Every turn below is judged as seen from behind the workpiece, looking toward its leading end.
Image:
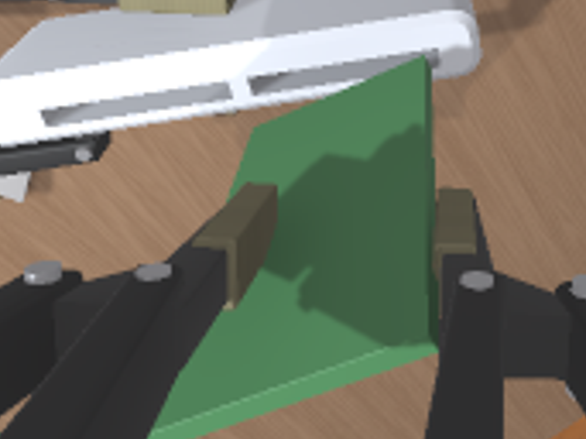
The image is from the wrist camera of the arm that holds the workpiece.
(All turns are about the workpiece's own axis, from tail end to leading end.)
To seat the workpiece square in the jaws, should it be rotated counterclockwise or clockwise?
Clockwise
